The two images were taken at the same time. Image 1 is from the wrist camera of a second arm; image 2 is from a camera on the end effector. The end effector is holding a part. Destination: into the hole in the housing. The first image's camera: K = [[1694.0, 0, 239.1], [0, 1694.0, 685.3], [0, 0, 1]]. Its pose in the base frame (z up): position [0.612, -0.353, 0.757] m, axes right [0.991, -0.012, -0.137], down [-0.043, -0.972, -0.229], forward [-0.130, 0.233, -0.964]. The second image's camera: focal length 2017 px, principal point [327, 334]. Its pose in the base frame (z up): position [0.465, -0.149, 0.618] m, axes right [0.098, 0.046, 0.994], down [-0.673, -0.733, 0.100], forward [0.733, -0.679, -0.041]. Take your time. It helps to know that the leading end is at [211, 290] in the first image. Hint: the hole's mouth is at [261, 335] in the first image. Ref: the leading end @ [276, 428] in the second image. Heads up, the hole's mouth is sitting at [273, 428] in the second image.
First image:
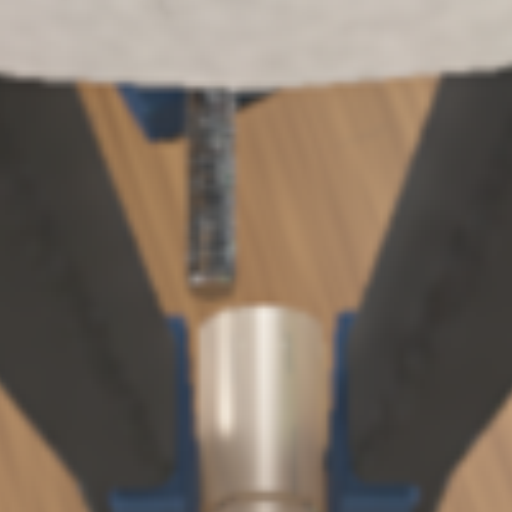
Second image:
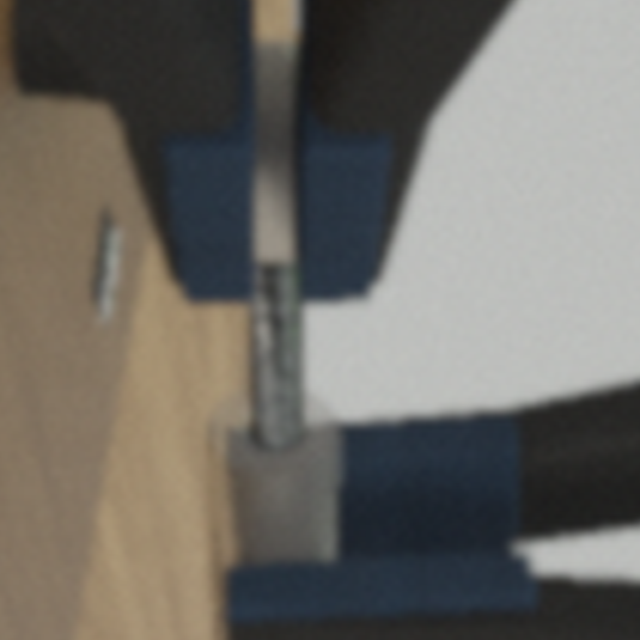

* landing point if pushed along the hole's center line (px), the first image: [212, 335]
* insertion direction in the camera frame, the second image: [-0.03, 0.73, 0.68]
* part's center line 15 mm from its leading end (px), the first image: [210, 154]
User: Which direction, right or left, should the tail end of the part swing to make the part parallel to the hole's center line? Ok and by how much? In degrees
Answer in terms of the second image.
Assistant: 1° right
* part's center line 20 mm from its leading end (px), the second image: [276, 257]
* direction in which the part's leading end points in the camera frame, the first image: [0.01, 0.96, -0.26]
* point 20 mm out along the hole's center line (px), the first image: [258, 152]
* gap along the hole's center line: 0.48 cm
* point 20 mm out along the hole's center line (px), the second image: [275, 263]
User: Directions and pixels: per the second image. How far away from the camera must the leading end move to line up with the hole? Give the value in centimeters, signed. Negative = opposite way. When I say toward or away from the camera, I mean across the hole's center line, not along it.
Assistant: +0.48
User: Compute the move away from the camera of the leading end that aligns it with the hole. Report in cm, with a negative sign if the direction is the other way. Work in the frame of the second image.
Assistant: +0.48
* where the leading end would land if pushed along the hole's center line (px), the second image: [276, 465]
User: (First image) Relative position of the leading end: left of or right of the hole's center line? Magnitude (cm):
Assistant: 0.48 cm left
